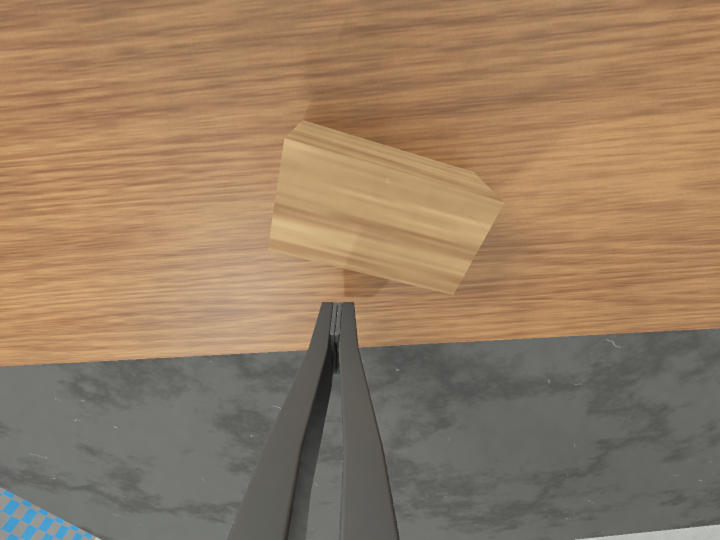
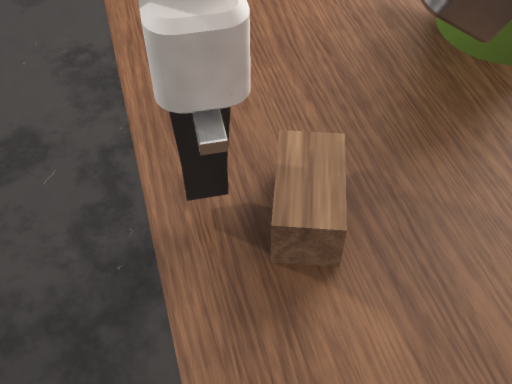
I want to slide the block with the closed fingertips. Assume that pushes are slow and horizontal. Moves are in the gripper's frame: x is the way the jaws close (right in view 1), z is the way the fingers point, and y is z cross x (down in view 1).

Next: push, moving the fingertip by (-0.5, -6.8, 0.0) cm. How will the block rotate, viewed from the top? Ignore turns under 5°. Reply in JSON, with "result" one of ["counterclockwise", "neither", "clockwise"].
{"result": "clockwise"}

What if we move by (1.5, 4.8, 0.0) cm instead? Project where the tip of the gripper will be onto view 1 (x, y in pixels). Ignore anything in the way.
(374, 396)

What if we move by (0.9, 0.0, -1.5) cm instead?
(362, 348)

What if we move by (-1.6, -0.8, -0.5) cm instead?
(295, 314)

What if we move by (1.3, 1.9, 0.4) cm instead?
(369, 347)

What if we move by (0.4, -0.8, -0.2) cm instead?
(347, 311)
